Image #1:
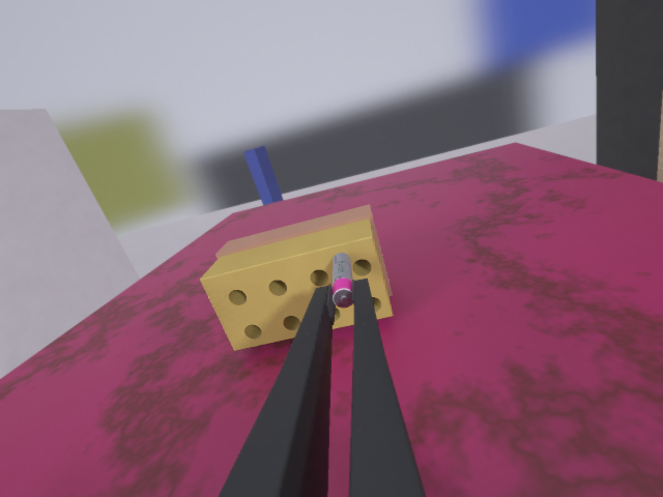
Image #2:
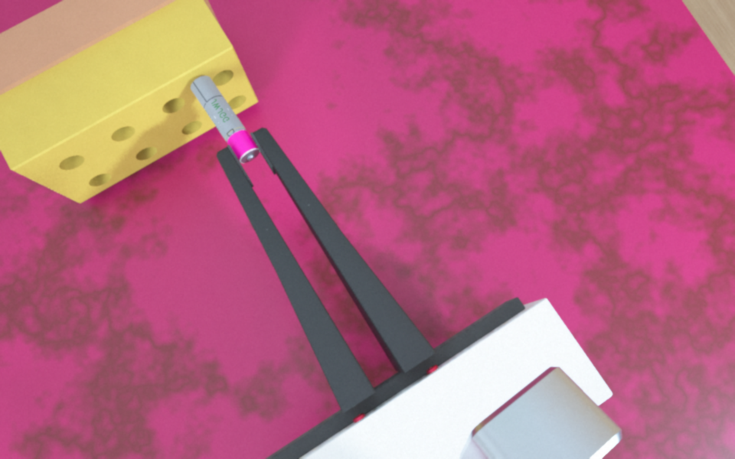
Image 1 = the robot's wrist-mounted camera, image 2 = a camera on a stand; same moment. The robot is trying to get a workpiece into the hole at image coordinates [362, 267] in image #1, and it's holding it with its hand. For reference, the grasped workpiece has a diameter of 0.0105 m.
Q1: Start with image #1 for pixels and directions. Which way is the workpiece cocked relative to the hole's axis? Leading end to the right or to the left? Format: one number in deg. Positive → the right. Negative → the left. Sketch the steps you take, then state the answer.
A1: Leading end at (341, 260)
30 mm back along its center line: (343, 284)
If it were straight, that would be at (340, 285)
The difference has a component of 2.6 px to the right
At about 1.97 px/mm, that's 2.6 / 1.97 = 1.3 mm
Its tail end leans asin(1.3 / 30) = 2° that way, so its leading end points to the left
=> -2
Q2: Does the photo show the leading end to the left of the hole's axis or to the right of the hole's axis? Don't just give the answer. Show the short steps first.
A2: Leading end at (341, 260), hole at (362, 267)
Gap along the axis ≈ 1.8 mm
Pushed straight in, it lands at (341, 259)
Its miss has a component of 20.2 px to the left
Scale that way ≈ 1.66 px/mm
Offset = 20.2 / 1.66 = 12.2 mm
=> Left
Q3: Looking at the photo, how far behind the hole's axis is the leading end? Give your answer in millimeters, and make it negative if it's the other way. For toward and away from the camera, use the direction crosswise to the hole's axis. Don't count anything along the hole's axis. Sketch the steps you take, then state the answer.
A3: Image #1: leading end at (341, 260), hole at (362, 267)
Image #2: leading end at (200, 83), hole at (222, 78)
Let g be the gap along the axis, d the offset away from image #1's camera, and s the offset to the right in image #1
s ≈ -12.1 mm
In image #1 it looks -5.2 mm out along the axis: 0.44 g + 0.9 d + 0.06 s = -5.2
In image #2 it looks -3.0 mm out along the axis: 0.86 g + 0.5 d + 0.14 s = -3.0
Solving: g = 1.9 mm, d = -5.9 mm
=> -5.9
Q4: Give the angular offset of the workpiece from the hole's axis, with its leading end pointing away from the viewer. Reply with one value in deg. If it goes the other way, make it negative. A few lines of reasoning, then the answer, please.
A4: If it were straight, the workpiece would be seen about 25° from end-on
It's seen about 24° from end-on
Its tail end leans 25 - 24 = 1° toward the viewer, so its leading end points away from the viewer
=> +1
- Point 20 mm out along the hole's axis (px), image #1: (363, 283)
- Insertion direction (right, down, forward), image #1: [0.02, -0.36, 0.93]
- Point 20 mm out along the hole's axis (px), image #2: (243, 110)
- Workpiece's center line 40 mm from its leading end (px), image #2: (245, 149)
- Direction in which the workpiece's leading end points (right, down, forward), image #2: [-0.57, -0.80, 0.18]
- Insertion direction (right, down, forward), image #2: [-0.53, -0.83, 0.18]
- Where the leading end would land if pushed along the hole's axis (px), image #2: (198, 80)
